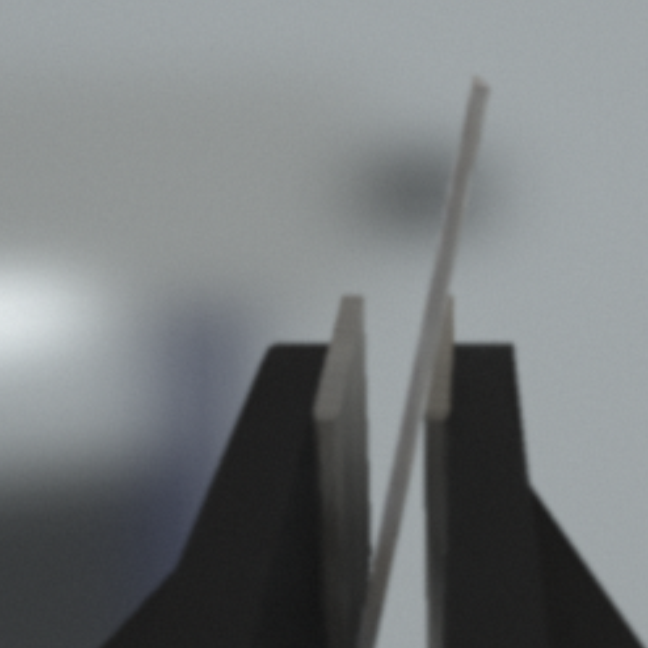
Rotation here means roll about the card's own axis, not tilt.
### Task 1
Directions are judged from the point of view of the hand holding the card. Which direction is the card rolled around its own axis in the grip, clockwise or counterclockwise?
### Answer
Clockwise

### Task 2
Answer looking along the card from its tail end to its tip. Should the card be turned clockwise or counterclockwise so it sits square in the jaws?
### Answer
Counterclockwise

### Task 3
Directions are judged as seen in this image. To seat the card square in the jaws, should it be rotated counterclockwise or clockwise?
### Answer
Counterclockwise
